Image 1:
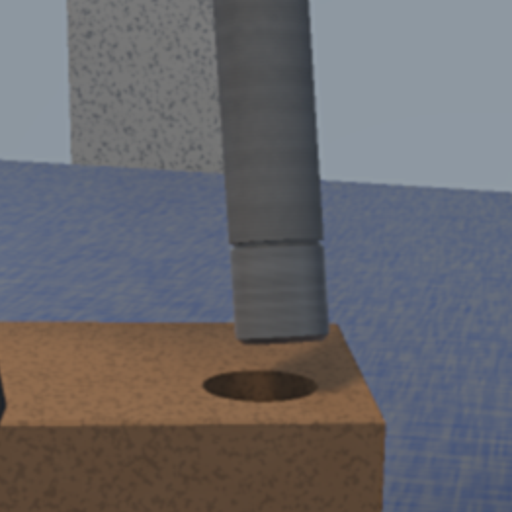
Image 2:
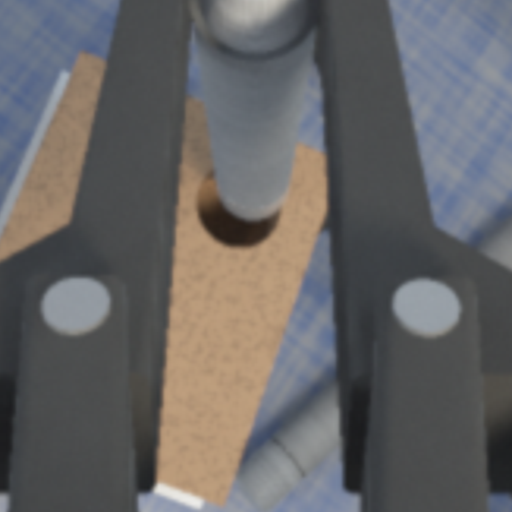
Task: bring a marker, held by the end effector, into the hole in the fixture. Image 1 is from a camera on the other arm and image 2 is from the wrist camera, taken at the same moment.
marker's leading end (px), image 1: (283, 342)
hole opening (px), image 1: (260, 385)
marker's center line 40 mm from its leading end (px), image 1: (265, 69)
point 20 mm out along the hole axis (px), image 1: (262, 253)
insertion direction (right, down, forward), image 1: [-0.05, 0.95, 0.29]
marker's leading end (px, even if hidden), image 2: (253, 183)
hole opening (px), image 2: (239, 204)
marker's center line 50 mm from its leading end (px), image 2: (253, 129)
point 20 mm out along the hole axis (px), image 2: (263, 189)
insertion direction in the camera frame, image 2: [-0.26, 0.26, 0.93]
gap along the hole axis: 6.7 mm
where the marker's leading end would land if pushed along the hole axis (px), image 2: (245, 189)
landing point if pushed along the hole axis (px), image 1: (282, 385)
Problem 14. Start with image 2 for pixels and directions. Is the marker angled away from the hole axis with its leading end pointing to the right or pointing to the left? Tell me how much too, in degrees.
right, 13°
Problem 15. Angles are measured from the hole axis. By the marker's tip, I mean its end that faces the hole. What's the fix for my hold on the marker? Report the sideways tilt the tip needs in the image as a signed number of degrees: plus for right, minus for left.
-13°
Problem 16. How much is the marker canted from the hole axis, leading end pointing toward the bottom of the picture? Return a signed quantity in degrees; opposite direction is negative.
1
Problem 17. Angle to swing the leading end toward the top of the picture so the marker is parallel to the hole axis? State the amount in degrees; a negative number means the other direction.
1
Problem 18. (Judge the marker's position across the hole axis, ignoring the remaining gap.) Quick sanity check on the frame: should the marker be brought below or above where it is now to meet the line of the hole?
Below
